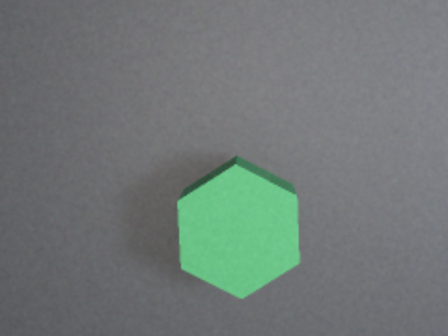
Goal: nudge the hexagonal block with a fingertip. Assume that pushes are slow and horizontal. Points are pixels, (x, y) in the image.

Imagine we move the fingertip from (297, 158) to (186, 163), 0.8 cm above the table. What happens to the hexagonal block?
It slides, and turns counterclockwise by about 20° (seen from above).
